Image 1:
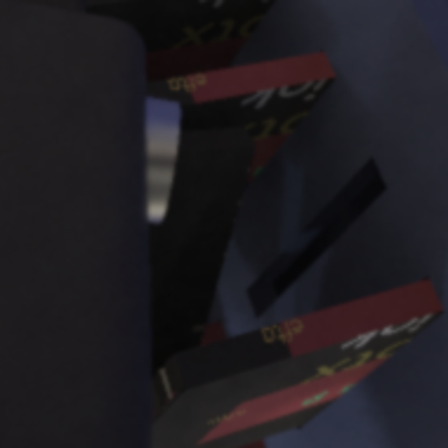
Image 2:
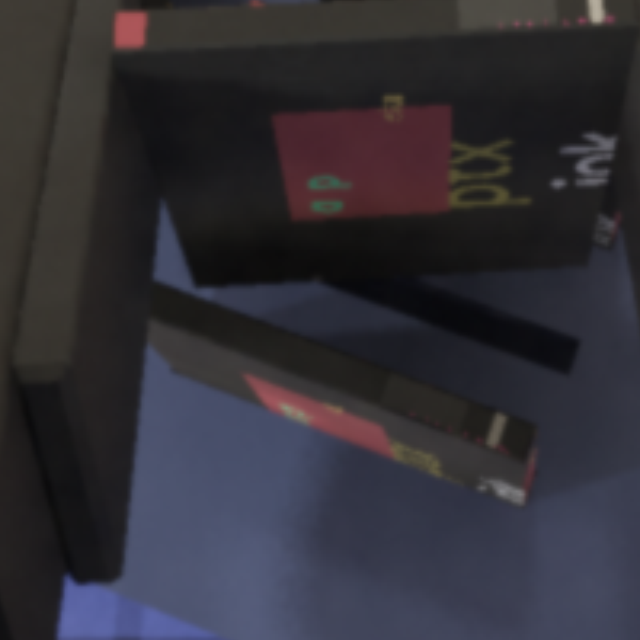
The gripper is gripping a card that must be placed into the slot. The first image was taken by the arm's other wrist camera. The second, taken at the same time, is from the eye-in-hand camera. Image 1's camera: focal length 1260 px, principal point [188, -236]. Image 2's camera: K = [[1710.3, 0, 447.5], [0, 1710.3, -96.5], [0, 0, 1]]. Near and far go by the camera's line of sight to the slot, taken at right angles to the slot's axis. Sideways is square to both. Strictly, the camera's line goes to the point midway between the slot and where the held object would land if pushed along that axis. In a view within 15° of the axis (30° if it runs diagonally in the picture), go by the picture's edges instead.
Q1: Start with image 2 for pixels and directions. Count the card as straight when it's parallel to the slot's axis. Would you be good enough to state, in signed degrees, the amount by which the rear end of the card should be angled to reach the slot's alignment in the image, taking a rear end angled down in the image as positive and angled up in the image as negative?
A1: +6.4°

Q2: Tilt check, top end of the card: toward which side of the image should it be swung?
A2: Left

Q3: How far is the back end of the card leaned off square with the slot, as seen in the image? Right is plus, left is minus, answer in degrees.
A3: 2.2°

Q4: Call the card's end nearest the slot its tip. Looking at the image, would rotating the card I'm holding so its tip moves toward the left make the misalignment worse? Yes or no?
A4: Yes

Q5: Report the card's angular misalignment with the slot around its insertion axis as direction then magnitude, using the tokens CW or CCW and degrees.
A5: CCW 24.2

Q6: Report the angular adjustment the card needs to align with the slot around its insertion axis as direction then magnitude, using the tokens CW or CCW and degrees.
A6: CW 24.2

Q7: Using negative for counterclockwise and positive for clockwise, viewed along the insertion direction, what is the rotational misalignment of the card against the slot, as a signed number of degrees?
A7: -24.2°
